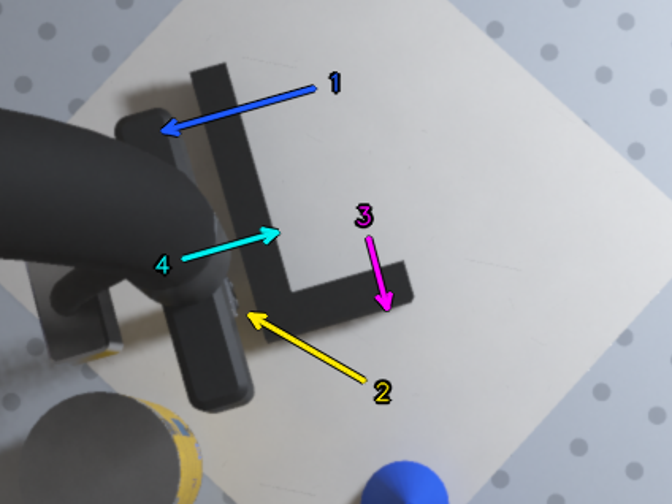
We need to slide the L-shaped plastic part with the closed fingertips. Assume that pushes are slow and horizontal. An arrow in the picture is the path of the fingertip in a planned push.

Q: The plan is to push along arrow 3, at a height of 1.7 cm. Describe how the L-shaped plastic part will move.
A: It slides, and turns clockwise by about 15° (seen from above).

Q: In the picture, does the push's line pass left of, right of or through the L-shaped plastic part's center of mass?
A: Right of it

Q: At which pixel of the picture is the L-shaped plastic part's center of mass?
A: (278, 231)

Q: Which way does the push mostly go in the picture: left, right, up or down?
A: down

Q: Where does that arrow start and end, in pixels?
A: From (368, 238) to (387, 307)
